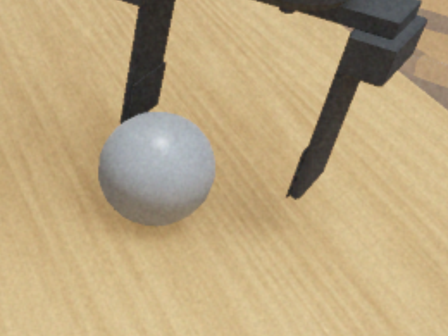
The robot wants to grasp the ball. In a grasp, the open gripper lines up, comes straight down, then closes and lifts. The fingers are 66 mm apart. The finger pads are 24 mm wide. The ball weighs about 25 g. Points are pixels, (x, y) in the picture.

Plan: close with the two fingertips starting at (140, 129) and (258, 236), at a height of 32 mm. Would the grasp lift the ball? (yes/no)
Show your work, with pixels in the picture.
Way in: a finger hits the ball at (147, 113).
Answer: no
